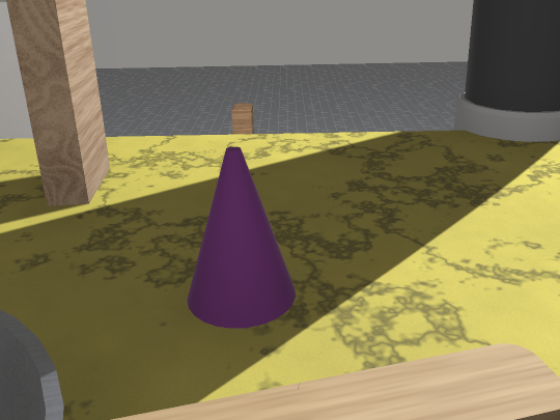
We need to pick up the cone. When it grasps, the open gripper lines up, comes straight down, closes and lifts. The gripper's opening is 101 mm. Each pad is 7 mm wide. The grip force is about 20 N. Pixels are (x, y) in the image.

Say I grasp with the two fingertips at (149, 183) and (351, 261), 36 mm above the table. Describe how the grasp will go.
It's held firmly, and lifts cleanly.
